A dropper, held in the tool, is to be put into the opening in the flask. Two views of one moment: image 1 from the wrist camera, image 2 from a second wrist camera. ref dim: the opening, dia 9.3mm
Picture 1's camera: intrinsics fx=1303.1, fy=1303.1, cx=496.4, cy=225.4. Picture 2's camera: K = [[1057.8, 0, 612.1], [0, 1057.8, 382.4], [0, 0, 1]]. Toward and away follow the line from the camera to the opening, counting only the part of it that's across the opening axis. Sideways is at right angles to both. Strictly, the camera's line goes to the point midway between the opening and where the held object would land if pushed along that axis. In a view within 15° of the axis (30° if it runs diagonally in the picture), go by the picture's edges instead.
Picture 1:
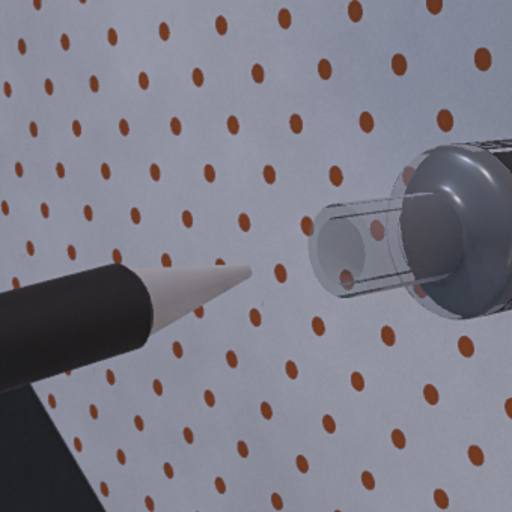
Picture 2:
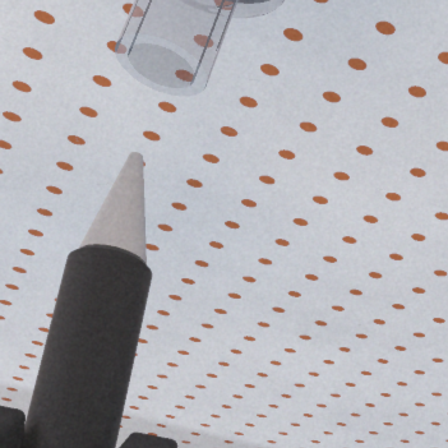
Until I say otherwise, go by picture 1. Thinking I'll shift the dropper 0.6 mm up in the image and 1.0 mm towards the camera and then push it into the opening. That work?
Not yet. Swing the dropper's rear end 6 degrees up in the image and 4 degrees towards the camera, pivoting on its tip. Then make that move, and slide it straight in.
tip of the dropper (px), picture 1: [247, 270]
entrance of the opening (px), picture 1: [340, 251]
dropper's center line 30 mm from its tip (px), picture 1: [26, 335]
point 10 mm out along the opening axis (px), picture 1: [283, 260]
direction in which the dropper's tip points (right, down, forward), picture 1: [0.66, -0.21, 0.72]
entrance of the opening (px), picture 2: [161, 66]
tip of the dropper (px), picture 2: [136, 155]
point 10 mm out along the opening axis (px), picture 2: [139, 121]
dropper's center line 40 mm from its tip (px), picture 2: [73, 425]
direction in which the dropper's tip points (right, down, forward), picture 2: [0.02, -0.92, 0.40]
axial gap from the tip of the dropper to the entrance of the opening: 15.1 mm
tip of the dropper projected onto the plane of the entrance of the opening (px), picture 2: [169, 70]
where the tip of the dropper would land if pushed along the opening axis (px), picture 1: [335, 256]
